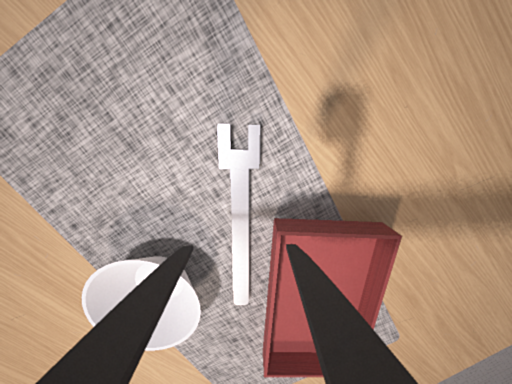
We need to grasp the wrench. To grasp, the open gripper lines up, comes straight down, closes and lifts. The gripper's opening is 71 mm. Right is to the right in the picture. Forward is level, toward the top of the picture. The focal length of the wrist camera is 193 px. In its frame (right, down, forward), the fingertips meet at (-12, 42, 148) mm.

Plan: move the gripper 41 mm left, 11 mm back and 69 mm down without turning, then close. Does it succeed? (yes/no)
no

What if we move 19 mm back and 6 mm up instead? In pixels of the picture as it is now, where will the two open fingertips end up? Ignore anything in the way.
(193, 273) and (286, 271)

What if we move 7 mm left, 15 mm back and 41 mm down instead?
(199, 237) and (271, 236)

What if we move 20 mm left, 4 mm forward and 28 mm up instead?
(146, 268) and (261, 266)

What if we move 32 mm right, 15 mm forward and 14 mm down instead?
(236, 221) and (322, 220)
